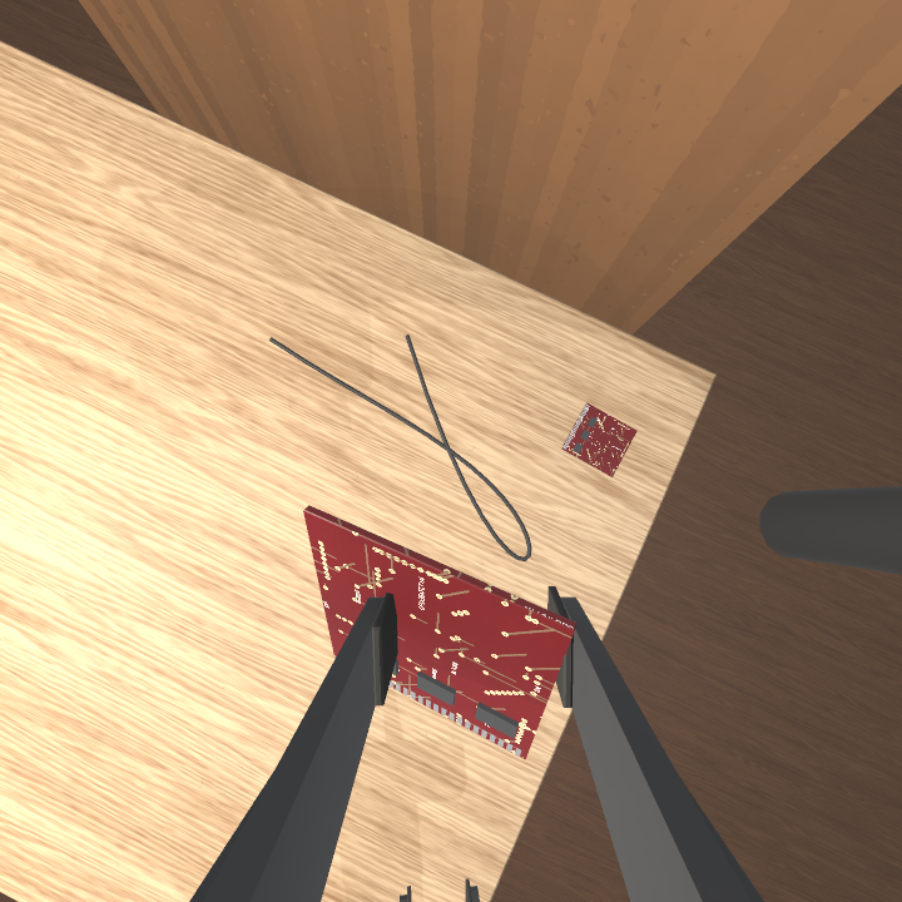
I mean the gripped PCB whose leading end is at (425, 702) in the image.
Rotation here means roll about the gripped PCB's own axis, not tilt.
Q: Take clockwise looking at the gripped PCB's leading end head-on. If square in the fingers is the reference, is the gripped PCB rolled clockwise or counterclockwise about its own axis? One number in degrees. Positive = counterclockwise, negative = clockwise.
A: 25
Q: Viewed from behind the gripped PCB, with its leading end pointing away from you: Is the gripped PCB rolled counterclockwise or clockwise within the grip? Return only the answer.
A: Clockwise
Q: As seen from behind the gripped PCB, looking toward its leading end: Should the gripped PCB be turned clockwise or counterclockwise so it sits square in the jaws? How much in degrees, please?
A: Counterclockwise, 25°
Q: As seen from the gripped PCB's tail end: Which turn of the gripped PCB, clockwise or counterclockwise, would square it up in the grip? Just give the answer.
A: Counterclockwise
